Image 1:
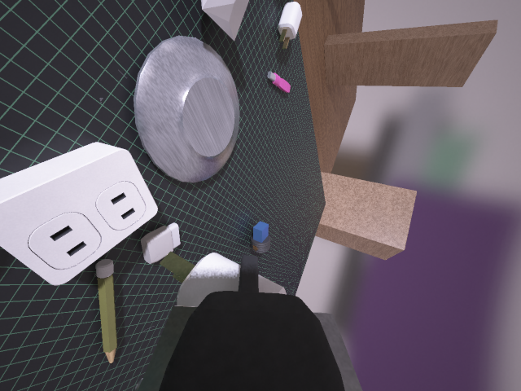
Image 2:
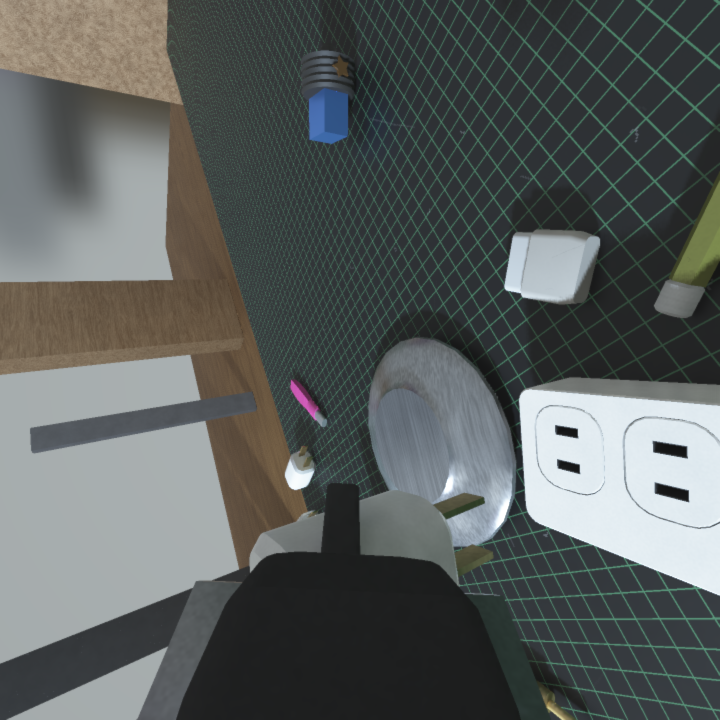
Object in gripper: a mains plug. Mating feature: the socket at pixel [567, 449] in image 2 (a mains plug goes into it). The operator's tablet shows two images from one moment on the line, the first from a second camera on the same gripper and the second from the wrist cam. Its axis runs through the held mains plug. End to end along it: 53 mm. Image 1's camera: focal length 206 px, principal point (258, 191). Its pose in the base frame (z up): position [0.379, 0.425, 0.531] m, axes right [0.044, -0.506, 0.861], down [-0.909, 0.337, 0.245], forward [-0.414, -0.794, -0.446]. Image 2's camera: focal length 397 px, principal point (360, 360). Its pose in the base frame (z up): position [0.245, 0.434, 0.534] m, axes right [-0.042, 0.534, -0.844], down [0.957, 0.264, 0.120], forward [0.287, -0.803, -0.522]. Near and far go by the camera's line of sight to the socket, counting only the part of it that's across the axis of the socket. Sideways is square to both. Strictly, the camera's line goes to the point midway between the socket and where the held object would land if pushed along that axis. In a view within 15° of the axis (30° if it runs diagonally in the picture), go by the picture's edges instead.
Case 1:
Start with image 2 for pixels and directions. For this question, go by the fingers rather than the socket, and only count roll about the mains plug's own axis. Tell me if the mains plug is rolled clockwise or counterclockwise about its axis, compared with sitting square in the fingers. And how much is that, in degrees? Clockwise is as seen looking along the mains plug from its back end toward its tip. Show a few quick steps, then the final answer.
Across its tip, its midline runs from (474, 494) to (484, 553)
Square in the fingers, that would run from (485, 499) to (473, 546)
So it's rolled about 27° counterclockwise
So: 27° counterclockwise
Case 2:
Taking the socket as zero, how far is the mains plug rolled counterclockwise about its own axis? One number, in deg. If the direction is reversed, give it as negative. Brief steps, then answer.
Across its tip, its midline runs from (474, 494) to (484, 553)
Matched to the socket, that would run from (478, 495) to (481, 552)
So it's rolled about 8° counterclockwise
So: 8
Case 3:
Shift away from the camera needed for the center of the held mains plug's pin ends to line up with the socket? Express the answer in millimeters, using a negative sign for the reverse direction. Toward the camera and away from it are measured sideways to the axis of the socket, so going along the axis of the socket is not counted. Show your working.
Image 2: tip at (479, 523), socket at (567, 449)
Image 1: tip at (171, 264), socket at (123, 206)
Let g be the gap along the axis, d the offset away from image 2's camera, and s the offset downward in image 2
s ≈ 8.5 mm
In image 2 it looks 26.0 mm out along the axis: 0.58 g + 0.81 d - 0.04 s = 26.0
In image 1 it looks 13.3 mm across the axis (down is positive): -0.99 d + 0.14 s = 13.3
Solving: g = 62.5 mm, d = -12.2 mm
So: 12.2
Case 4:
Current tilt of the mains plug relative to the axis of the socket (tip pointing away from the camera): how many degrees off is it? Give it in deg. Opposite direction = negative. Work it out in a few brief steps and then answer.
Tip at (479, 523)
20 mm back along its center line: (415, 552)
If it were straight, that would be at (415, 554)
The difference has a component of 0.9 px towards the camera
At about 2.42 px/mm, that's 0.9 / 2.42 = 0.4 mm
Its back end leans asin(0.4 / 20) = 1° that way, so its tip points away from the camera
So: 1
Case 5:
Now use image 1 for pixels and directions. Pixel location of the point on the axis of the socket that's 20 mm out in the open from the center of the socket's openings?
(142, 215)
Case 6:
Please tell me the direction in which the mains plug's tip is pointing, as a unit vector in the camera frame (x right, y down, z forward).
[-0.86, -0.27, 0.43]
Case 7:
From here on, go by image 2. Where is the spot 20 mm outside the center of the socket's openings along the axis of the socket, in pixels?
(532, 463)
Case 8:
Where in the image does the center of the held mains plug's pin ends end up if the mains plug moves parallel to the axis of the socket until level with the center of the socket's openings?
(612, 459)
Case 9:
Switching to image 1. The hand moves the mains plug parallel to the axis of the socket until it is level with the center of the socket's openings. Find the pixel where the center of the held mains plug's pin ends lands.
(99, 221)
